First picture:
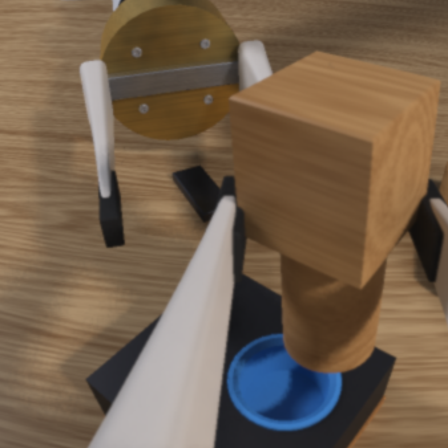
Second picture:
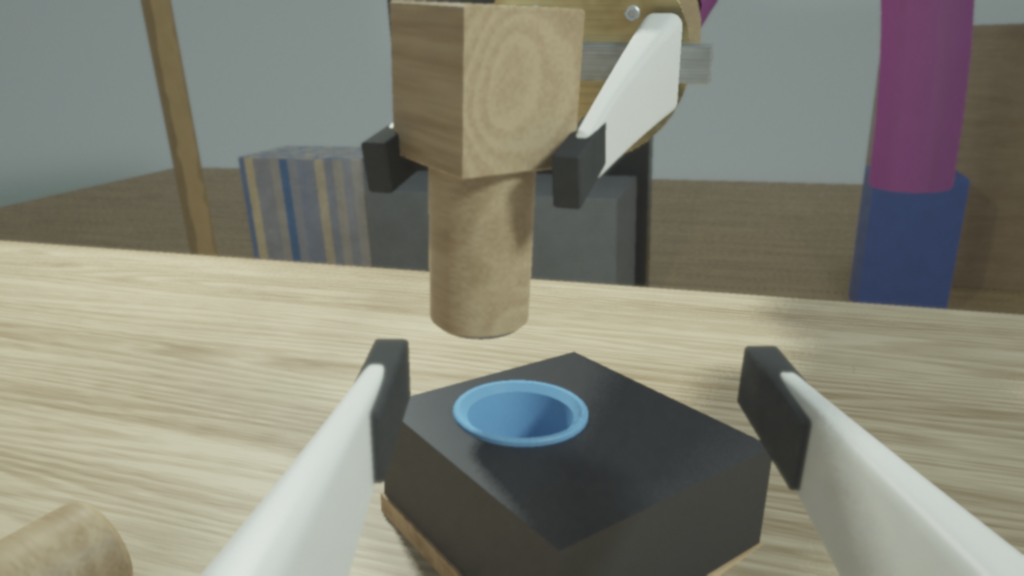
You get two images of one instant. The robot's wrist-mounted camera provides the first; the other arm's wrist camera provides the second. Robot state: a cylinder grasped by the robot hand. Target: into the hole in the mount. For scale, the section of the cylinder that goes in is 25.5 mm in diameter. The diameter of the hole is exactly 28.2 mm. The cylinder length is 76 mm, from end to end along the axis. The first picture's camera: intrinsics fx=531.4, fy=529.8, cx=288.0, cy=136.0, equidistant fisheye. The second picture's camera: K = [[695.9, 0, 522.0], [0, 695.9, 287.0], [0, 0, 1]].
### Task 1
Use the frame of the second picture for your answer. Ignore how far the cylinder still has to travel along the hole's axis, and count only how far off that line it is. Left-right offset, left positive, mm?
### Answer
11 mm

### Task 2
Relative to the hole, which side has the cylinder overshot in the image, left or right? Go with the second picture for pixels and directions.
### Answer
Left

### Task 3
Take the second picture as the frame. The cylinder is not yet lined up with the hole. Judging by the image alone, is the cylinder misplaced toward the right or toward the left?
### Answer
Toward the left

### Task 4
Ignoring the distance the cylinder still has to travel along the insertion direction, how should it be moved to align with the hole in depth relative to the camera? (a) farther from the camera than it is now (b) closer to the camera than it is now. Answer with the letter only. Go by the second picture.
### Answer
b

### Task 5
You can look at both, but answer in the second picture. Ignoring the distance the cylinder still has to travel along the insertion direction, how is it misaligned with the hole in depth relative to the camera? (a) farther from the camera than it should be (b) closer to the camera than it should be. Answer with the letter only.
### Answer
a

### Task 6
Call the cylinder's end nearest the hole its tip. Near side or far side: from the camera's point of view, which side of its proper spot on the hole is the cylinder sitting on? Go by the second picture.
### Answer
Far side

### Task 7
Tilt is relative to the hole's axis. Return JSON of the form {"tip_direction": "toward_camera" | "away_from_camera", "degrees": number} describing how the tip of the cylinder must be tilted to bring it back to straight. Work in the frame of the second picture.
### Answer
{"tip_direction": "toward_camera", "degrees": 5}
